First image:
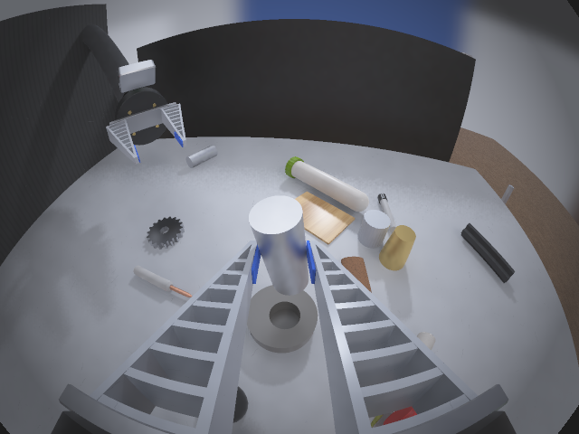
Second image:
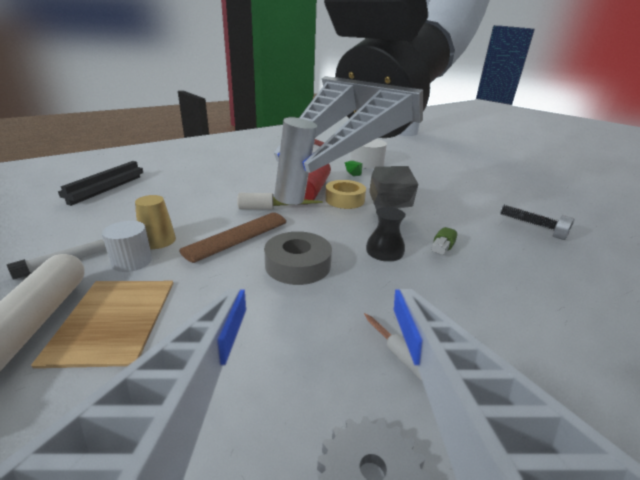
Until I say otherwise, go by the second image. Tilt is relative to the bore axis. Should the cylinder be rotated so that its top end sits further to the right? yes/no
no

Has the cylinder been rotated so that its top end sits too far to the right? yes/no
yes

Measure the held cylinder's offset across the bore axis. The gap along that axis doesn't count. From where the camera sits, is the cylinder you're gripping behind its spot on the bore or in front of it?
In front

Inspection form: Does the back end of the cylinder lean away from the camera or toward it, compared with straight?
The back end leans 3° toward the camera.

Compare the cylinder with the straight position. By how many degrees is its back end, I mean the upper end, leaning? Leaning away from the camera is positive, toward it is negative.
-3°

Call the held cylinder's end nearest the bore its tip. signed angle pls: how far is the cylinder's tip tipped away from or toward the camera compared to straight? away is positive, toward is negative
+3°

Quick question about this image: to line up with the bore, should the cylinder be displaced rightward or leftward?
It should be displaced rightward.

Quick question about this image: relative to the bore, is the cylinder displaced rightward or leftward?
It's displaced leftward.
